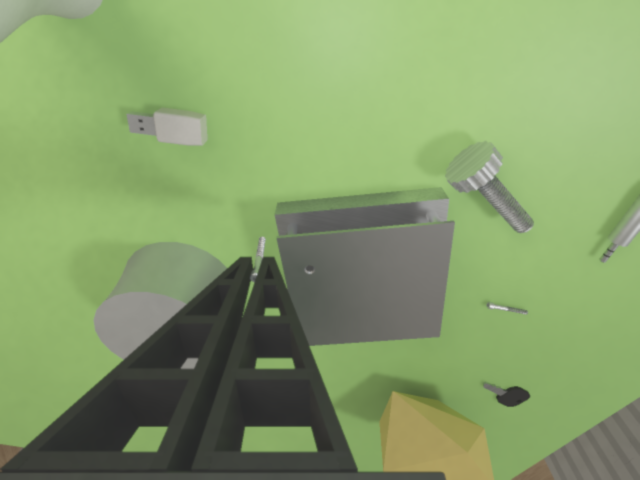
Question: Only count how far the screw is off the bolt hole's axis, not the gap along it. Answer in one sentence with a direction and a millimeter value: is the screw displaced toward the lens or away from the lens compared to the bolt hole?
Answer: It is displaced 14 mm toward the lens.
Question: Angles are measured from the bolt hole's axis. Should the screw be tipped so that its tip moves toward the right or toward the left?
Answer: Its tip should move toward the right.
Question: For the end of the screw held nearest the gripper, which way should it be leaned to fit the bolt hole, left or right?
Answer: left
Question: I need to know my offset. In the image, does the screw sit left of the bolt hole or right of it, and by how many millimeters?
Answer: Left of it, 24 mm
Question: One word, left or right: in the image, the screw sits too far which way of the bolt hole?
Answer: left
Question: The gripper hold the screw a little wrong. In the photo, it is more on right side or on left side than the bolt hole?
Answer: Left side
